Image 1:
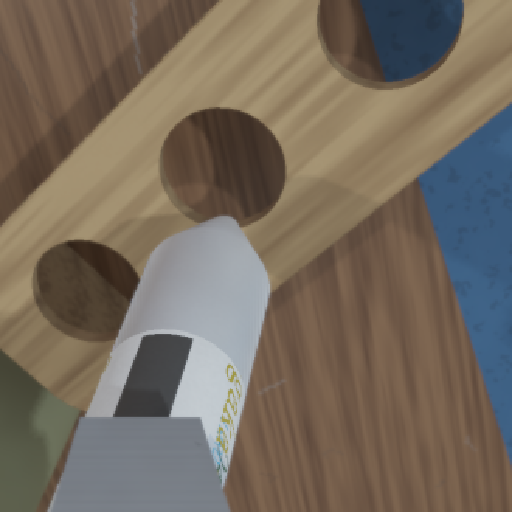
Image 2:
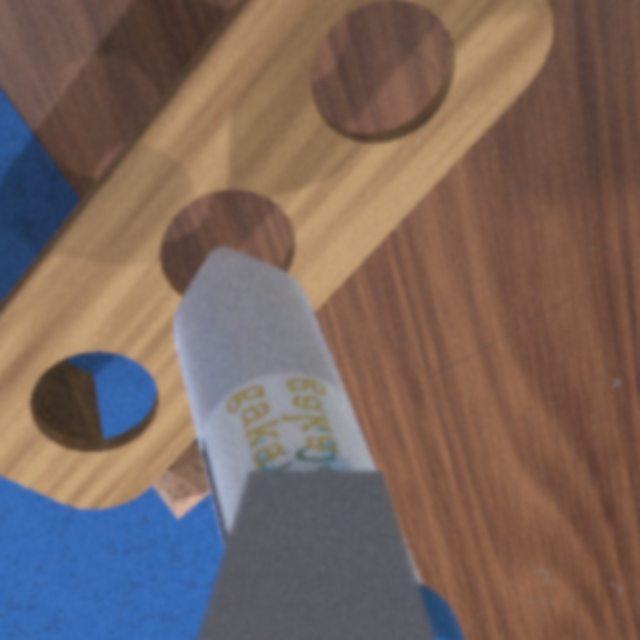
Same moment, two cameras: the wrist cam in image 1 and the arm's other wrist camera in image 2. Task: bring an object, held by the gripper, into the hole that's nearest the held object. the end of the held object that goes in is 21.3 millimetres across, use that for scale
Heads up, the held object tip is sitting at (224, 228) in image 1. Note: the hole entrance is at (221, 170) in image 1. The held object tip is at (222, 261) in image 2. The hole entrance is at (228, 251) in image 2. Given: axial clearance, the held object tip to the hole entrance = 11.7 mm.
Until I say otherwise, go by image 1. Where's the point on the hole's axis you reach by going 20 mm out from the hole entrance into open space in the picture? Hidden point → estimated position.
(203, 218)

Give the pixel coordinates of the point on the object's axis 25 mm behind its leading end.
(200, 304)

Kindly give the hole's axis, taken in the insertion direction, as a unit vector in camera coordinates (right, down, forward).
[0.21, -0.62, 0.76]

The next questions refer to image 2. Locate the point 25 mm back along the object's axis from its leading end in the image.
(249, 345)

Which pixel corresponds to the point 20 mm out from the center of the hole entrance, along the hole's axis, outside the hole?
(249, 318)

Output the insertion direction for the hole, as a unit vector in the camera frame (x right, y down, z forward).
[-0.21, -0.69, 0.69]

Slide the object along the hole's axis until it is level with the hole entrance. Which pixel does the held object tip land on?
(211, 224)

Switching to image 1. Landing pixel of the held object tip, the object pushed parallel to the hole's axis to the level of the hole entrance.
(234, 200)

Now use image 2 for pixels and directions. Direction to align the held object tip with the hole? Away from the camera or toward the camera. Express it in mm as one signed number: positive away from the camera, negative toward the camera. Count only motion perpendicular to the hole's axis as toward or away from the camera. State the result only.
6.1

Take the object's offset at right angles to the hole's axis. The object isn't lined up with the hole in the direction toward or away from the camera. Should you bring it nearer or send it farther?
Farther

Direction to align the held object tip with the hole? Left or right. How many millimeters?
1.4 mm right

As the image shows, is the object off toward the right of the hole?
No

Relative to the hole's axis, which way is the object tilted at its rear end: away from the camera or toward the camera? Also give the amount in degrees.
2.9° toward

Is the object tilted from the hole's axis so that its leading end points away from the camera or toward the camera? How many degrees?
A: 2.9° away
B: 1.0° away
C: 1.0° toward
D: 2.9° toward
A

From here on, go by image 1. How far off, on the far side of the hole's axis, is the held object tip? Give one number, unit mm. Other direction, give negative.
4.8

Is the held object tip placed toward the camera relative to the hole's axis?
no
